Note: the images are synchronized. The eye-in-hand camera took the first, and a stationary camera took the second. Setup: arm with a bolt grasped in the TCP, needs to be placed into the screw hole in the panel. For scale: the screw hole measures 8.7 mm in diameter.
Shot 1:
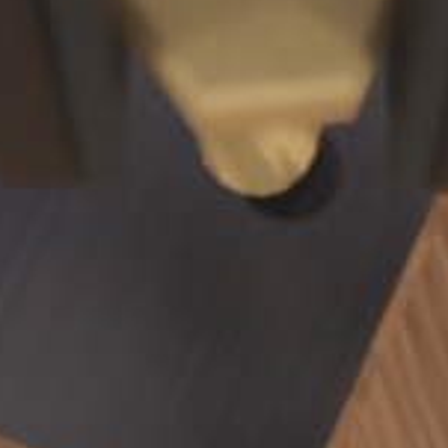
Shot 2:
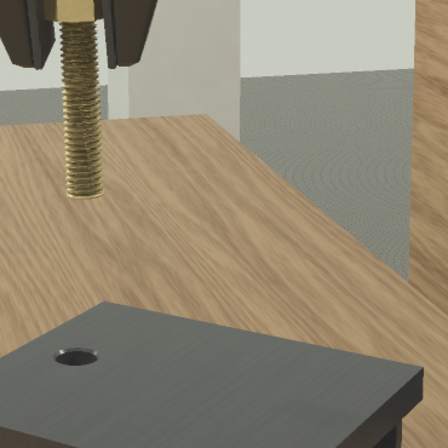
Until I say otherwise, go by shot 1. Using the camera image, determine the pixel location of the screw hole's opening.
(287, 170)
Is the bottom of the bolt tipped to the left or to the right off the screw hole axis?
Left
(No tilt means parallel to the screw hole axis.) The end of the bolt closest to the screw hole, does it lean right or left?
It leans left.
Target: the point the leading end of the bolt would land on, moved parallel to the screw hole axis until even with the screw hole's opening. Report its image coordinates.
(267, 218)
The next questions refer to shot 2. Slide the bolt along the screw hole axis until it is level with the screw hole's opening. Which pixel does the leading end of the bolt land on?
(88, 349)
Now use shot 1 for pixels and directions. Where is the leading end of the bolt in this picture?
(258, 139)
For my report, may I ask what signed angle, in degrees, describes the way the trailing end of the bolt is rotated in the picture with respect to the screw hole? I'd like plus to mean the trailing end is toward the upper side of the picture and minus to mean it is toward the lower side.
-2°
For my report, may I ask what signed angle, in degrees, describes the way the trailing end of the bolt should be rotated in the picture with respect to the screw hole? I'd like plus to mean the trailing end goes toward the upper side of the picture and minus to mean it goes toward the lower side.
+2°
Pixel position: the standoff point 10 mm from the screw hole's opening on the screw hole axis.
(286, 147)
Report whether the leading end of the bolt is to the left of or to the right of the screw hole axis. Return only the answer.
Left
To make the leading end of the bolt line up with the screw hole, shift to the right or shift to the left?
Right
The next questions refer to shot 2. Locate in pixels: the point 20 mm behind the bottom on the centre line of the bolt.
(81, 99)
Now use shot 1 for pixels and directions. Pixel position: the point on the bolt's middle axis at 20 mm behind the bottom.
(259, 77)
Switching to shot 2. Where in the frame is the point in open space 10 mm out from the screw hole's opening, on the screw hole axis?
(75, 310)
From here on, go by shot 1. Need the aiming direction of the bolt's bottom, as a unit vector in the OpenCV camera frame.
[-0.13, 0.18, 0.97]
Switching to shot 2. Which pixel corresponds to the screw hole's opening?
(76, 356)
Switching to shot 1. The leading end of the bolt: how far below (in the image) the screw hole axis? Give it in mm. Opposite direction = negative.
4.4
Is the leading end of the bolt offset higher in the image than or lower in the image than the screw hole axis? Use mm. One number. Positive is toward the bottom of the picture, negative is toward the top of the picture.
4.4
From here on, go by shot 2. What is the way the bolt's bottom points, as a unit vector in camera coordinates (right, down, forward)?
[0.04, 0.99, 0.16]
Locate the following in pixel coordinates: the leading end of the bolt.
(85, 195)
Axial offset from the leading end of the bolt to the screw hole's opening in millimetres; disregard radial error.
33.5 mm
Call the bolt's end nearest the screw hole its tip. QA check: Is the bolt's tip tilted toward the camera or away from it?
The tip is tilted 2° toward the camera.
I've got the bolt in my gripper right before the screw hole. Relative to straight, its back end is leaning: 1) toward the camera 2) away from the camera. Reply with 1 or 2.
2
